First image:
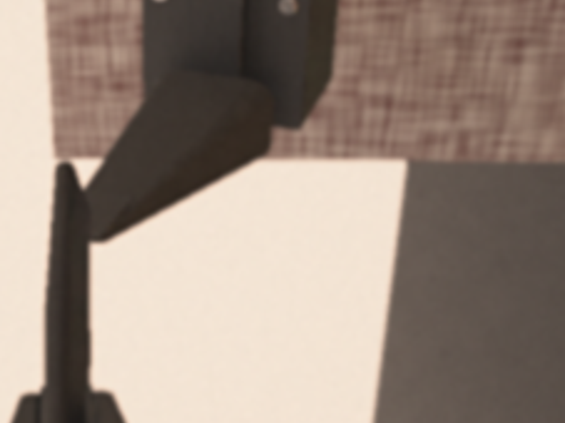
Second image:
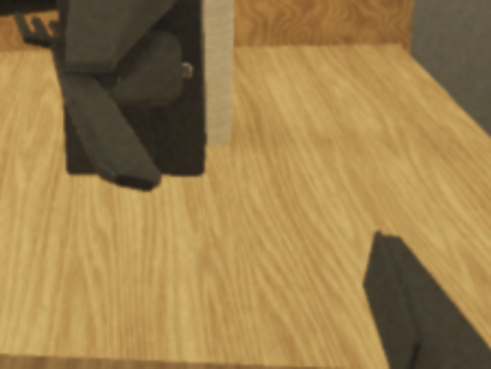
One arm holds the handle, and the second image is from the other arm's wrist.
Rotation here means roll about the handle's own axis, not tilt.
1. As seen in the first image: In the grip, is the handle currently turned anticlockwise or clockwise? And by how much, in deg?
Anticlockwise, 16°
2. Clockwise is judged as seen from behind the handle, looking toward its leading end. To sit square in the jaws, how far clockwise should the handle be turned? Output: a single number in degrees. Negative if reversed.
16
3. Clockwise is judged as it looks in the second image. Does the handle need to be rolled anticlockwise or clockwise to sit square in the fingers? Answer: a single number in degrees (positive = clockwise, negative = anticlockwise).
-16
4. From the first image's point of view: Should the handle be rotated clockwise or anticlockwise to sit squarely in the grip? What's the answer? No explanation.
Clockwise
